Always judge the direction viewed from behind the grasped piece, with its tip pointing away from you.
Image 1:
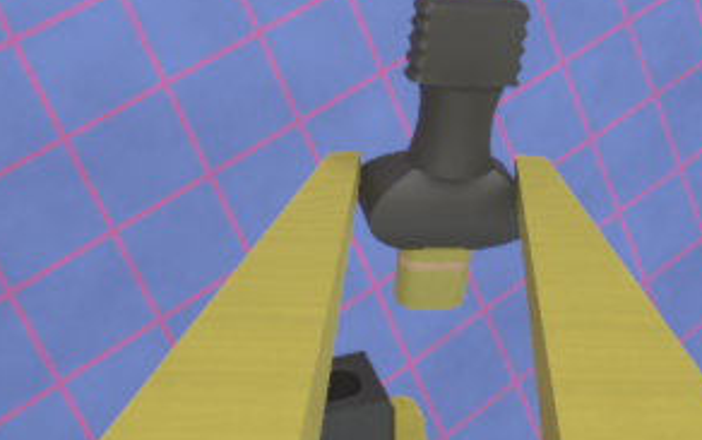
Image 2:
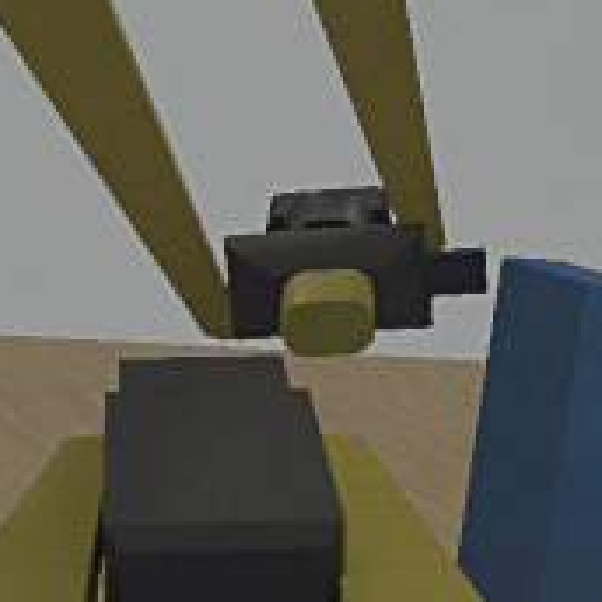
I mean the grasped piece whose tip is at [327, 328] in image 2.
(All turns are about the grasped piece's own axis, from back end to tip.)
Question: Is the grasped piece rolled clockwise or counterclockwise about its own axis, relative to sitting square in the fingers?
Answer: counterclockwise

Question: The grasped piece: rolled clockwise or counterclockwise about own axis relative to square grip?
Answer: counterclockwise
